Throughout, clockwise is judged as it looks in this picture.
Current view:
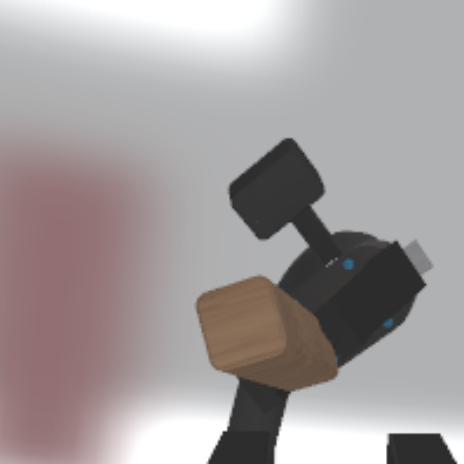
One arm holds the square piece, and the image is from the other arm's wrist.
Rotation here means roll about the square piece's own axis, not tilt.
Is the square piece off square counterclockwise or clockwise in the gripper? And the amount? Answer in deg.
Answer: 17 deg clockwise
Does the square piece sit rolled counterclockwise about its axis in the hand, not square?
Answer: No
